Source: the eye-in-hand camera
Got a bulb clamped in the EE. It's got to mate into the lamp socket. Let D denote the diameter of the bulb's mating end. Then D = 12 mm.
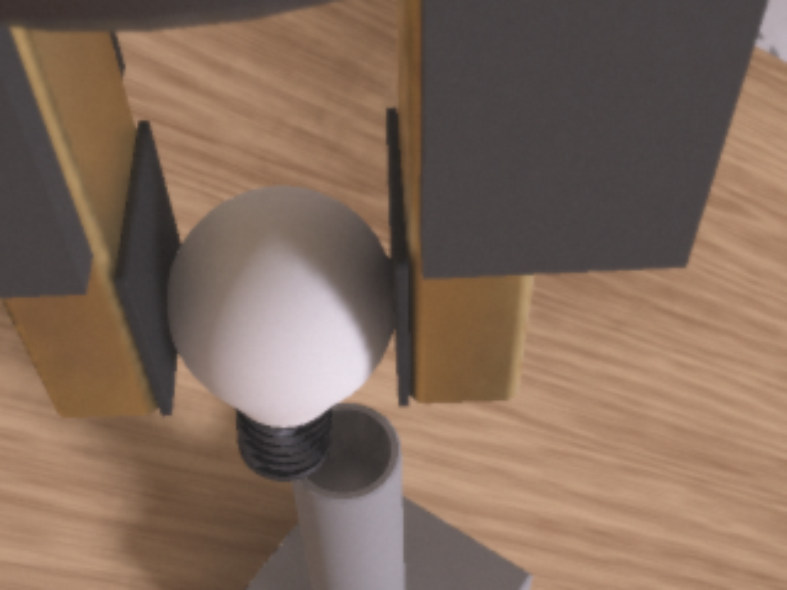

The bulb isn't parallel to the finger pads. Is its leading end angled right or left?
left
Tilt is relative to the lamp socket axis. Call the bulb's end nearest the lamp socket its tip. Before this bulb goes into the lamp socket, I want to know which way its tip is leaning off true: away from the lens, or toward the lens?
Toward the lens
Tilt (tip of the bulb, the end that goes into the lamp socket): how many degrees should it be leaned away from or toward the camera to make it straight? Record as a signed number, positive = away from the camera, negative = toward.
4°
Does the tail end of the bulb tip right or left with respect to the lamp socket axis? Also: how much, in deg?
right, 5°
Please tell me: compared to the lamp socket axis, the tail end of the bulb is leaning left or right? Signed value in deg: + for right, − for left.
+5
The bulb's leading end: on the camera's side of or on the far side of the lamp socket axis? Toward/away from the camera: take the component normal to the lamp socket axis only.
camera's side
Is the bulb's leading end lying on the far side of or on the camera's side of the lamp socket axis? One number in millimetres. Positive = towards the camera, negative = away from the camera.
+2
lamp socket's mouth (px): (344, 449)
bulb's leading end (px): (284, 443)
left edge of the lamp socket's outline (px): (297, 457)
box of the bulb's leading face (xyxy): [238, 407, 330, 483]
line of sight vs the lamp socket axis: 30°
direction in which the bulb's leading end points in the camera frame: [-0.02, 0.68, 0.73]
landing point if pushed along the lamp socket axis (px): (289, 472)
